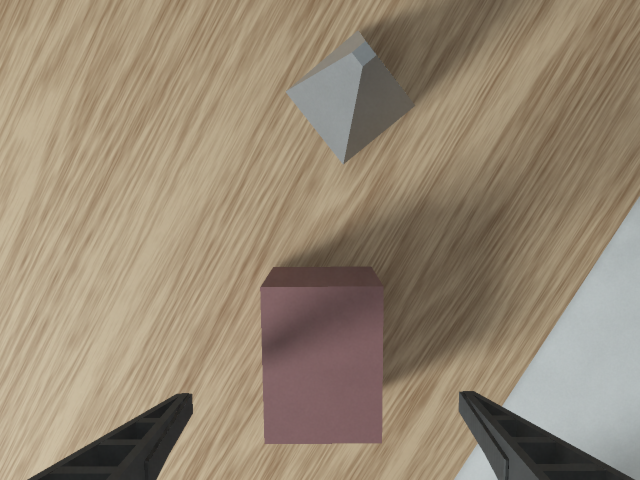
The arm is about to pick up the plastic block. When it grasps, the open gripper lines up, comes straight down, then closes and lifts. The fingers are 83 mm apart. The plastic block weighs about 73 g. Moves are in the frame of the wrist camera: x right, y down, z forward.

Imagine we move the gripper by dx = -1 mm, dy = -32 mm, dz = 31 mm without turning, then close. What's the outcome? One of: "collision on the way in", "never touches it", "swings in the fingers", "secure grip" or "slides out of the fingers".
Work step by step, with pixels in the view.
Open fingertips: (215, 290) and (430, 288)
Their height above the table: 13 mm
Way in: clear.
The fingers overlap it by 23 mm from their tips.
Width at the pads: 40 mm
Once gripped, the pads press on it head-on.
Weight: about 73 g
Center of mass: (322, 347), 22 mm horizontally from the middle of where it's gripped
The pads can hold that.
Answer: secure grip

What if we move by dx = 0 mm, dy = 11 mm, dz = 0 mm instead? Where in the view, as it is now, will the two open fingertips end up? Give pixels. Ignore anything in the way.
(192, 437) and (457, 435)

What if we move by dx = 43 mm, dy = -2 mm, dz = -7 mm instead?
(331, 404) and (612, 402)

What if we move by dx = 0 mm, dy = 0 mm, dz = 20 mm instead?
(209, 381) and (440, 380)

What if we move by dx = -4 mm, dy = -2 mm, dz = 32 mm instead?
(207, 366) and (420, 364)

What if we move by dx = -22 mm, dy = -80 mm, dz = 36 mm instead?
(164, 167) and (372, 164)

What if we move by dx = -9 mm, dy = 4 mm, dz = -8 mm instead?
(152, 428) and (435, 426)

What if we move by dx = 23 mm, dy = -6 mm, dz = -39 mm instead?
(242, 445) and (622, 442)
